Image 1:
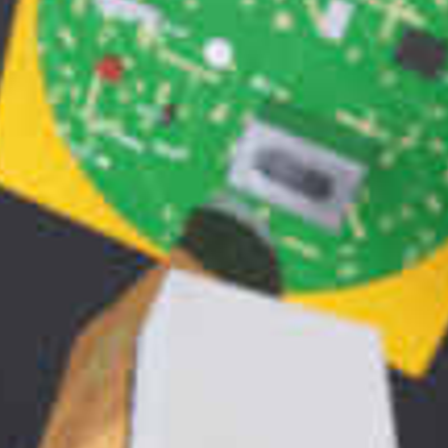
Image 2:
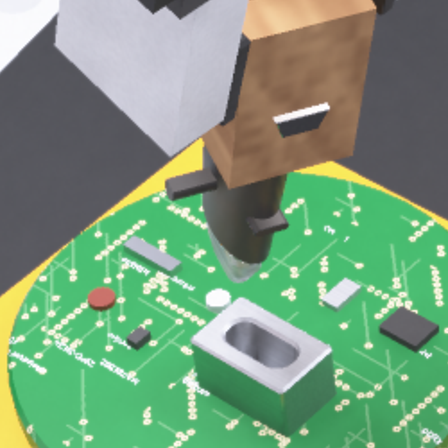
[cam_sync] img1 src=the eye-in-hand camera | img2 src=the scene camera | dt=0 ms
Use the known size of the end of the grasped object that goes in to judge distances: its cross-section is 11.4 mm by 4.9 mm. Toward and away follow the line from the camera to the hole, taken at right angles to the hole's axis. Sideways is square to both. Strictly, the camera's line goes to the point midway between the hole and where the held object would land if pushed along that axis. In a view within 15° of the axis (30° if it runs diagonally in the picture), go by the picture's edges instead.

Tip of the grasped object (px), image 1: (241, 213)
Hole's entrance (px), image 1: (293, 177)
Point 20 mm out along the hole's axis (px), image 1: (251, 246)
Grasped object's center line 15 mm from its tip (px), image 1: (230, 276)
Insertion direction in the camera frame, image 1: [0.28, -0.52, 0.81]
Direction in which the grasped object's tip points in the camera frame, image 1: [0.07, -0.57, 0.82]
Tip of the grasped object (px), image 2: (231, 261)
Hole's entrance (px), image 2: (260, 342)
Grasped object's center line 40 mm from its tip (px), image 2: (255, 56)
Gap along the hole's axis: 13.8 mm
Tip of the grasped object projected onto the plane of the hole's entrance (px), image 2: (242, 332)
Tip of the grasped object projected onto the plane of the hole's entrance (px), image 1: (271, 168)
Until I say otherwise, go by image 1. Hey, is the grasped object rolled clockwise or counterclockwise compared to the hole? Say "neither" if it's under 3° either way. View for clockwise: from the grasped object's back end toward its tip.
Clockwise
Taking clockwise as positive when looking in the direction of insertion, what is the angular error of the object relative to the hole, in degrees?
24.5°
